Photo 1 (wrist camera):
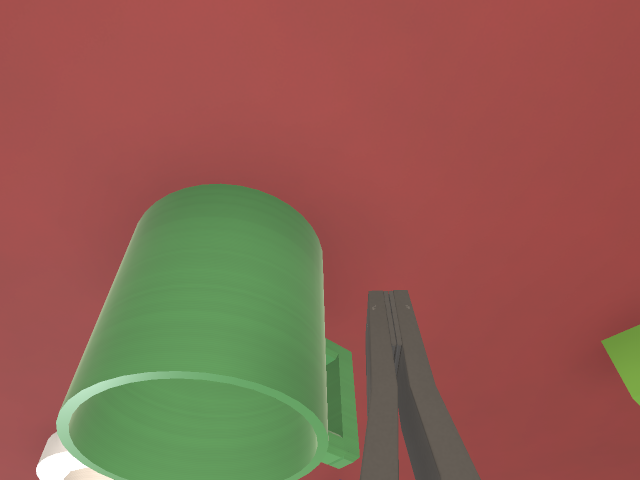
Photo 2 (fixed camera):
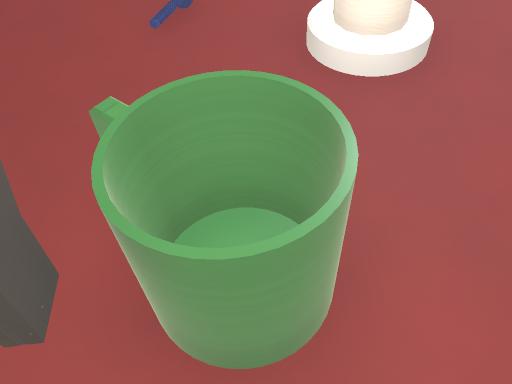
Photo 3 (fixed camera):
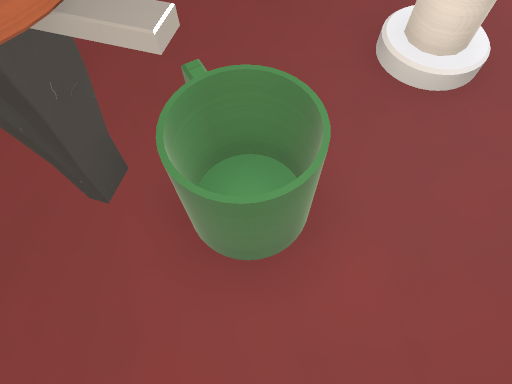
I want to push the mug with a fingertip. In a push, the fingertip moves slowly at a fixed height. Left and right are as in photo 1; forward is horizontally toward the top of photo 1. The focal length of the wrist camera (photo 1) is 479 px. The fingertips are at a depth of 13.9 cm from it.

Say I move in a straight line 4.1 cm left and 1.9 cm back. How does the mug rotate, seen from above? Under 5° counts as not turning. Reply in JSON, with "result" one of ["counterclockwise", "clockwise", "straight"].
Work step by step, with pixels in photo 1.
The push goes from (385, 315) to (249, 355).
In photo 1, it goes mostly left.
The center of mass is at (230, 328). Projected to the push's height, it's at (220, 398).
The push's line passes above the center of mass.
Pushing left, above the center of mass, turns it counterclockwise.
Answer: {"result": "counterclockwise"}
